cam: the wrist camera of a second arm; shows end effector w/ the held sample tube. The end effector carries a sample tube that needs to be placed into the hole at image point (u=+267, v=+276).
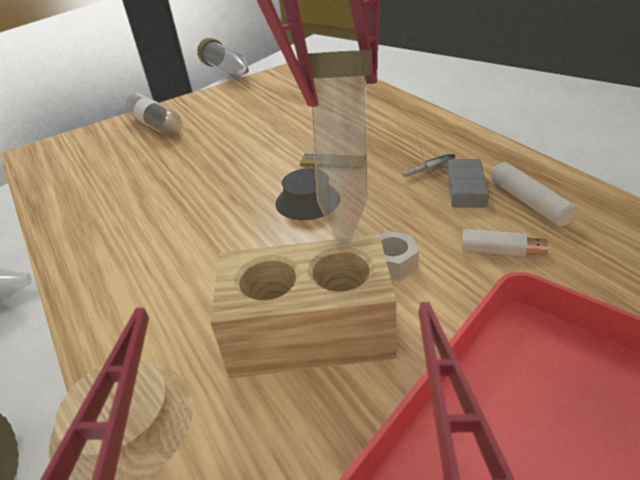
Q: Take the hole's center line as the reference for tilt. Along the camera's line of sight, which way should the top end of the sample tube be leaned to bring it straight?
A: Toward the camera

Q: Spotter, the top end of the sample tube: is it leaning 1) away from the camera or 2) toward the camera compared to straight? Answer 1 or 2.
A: 1

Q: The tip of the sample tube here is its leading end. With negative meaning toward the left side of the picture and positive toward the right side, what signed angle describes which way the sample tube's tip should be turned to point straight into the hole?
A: +4°

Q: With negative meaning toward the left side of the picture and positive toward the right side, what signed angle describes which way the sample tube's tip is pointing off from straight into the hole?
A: -4°

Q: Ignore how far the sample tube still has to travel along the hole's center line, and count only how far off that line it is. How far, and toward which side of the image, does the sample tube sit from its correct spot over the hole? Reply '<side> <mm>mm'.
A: right 38mm

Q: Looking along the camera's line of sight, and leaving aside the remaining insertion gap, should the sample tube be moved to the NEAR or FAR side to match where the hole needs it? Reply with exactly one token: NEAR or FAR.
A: NEAR
